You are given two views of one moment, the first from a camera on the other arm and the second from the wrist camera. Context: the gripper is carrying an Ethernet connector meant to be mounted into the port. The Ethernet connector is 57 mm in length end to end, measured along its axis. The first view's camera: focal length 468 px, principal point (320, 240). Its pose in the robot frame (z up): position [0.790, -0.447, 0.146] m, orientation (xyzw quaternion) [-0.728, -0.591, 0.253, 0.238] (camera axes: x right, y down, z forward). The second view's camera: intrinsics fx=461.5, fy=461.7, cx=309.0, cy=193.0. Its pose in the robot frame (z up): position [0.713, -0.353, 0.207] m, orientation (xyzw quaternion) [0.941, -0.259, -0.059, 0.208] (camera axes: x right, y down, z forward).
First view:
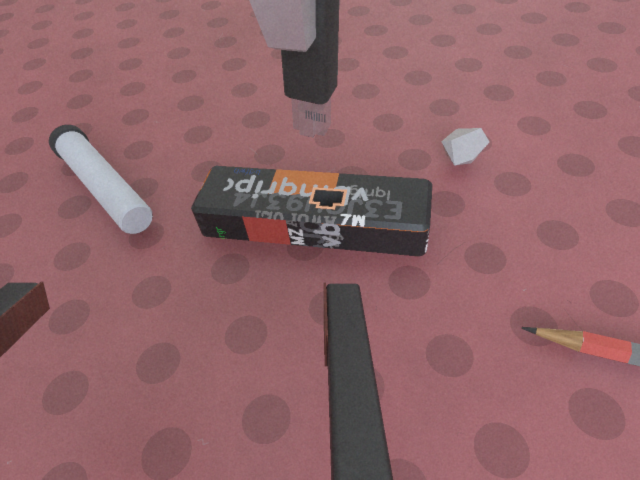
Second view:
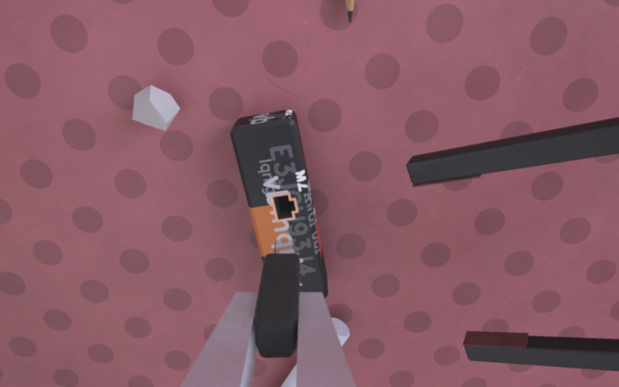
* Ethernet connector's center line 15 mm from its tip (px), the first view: (311, 90)
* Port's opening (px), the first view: (328, 196)
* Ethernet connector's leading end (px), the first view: (312, 127)
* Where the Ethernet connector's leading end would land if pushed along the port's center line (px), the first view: (320, 199)
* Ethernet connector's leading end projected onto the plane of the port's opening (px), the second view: (287, 211)
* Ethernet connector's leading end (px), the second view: (283, 252)
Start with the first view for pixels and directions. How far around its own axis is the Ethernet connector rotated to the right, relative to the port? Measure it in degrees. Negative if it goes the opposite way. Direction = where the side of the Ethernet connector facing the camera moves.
-10.0
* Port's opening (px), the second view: (282, 207)
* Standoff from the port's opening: 35.8 mm
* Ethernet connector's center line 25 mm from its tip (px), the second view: (281, 284)
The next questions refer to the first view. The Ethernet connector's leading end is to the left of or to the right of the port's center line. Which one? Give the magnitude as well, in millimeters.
3.2 mm left
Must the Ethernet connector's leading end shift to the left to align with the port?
No
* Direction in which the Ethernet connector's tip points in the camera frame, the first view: [0.01, 0.61, 0.79]
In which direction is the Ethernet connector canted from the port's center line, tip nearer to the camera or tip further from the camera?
Further
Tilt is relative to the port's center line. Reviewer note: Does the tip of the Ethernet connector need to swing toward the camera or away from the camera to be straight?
The tip needs to swing 2.8° toward the camera.
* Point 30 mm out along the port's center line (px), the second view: (278, 239)
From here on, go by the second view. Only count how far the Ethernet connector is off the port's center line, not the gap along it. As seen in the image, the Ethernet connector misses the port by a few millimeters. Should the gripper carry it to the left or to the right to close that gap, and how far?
To the left, 2.6 mm
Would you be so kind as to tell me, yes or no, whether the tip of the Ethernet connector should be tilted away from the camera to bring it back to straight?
No
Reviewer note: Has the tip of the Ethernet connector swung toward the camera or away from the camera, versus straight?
The tip has swung 5.0° away from the camera.
